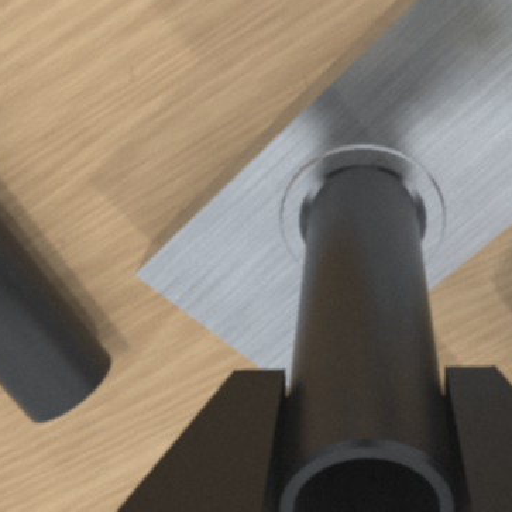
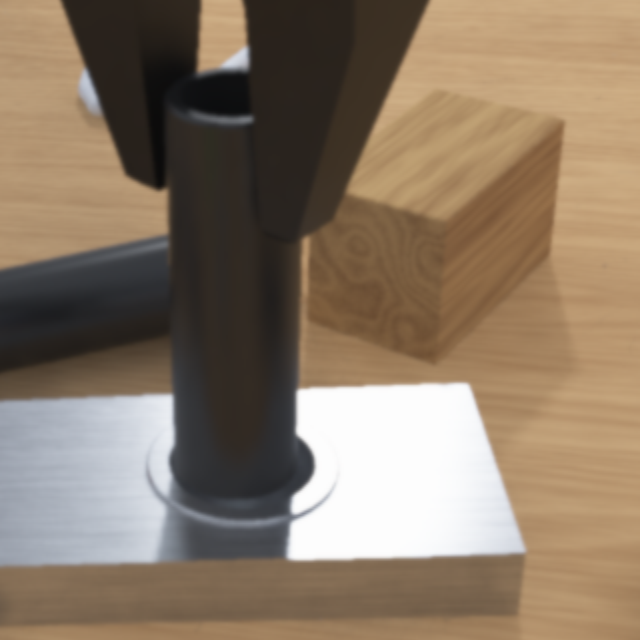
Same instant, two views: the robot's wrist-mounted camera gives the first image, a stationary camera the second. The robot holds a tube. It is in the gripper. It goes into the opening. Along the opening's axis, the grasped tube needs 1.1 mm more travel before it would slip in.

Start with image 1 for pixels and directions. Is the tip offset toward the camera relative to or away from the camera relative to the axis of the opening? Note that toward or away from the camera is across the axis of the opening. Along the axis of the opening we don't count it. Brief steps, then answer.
Image 1: tip at (363, 217), opening at (363, 222)
Image 2: tip at (235, 461), opening at (242, 461)
Let g be the gap along the axis, d the offset away from image 1's camera, and s the offset to the right in image 1
s ≈ 0.1 mm
In image 1 it looks -1.1 mm out along the axis: 0.49 g + 0.87 d = -1.1
In image 2 it looks 0.0 mm out along the axis: 0.79 g + 0.47 d + 0.39 s = 0.0
Solving: g = 1.1 mm, d = -1.9 mm
=> toward
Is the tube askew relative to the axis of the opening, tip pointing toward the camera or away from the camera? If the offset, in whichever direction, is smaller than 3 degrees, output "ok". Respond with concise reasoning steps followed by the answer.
If it were straight, the tube would be seen about 29° from end-on
It's seen about 29° from end-on
Its back end leans 29 - 29 = 0°
=> ok
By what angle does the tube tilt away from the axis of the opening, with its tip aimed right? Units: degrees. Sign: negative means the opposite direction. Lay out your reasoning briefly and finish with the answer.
Tip at (363, 217)
50 mm back along its center line: (365, 384)
If it were straight, that would be at (365, 384)
The difference has a component of 0.2 px right
At about 6.97 px/mm, that's 0.2 / 6.97 = 0.0 mm
Its back end leans asin(0.0 / 50) = 0° that way
=> 0
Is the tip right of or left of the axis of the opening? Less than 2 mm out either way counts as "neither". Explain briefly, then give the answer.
Tip at (363, 217), opening at (363, 222)
Gap along the axis ≈ 1.1 mm
Pushed straight in, it lands at (363, 214)
Its miss has a component of 0.4 px right
Scale that way ≈ 4.88 px/mm
Offset = 0.4 / 4.88 = 0.1 mm
=> neither
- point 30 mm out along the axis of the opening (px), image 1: (363, 308)
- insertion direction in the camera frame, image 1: [-0.02, -0.43, 0.90]
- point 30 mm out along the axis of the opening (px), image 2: (242, 320)
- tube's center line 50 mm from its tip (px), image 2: (234, 216)
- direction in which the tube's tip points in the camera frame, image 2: [0.09, 0.85, 0.52]
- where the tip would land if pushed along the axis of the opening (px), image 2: (235, 465)
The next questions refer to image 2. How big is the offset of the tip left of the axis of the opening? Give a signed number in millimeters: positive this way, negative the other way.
1.2
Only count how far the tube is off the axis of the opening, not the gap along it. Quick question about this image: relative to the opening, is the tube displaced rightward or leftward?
It's displaced leftward.
